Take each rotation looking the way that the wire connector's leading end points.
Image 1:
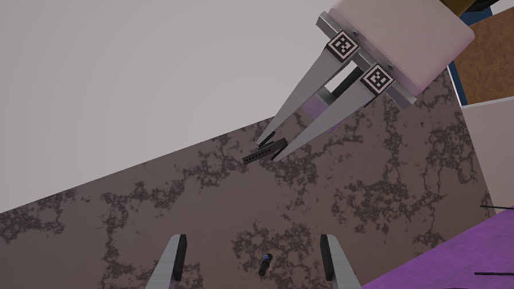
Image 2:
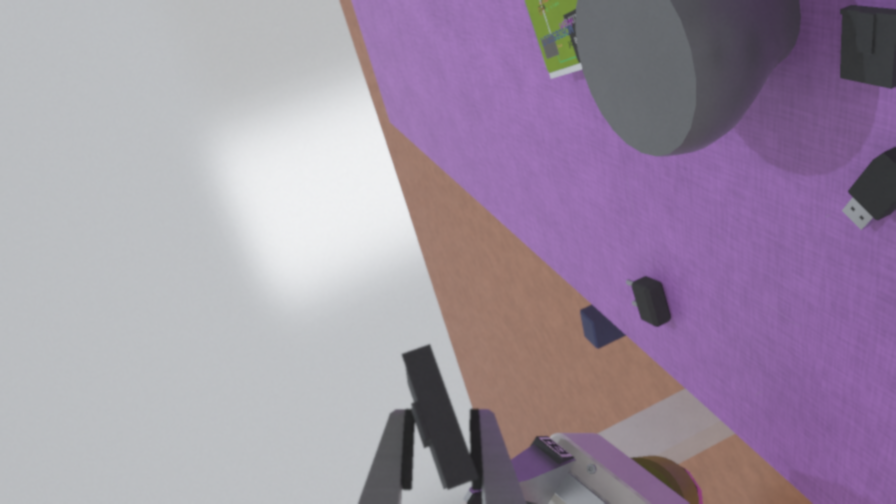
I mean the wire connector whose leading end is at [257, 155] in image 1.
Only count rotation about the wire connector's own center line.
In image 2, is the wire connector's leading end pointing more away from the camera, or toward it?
Away

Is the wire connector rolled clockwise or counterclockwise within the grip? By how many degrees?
20° counterclockwise
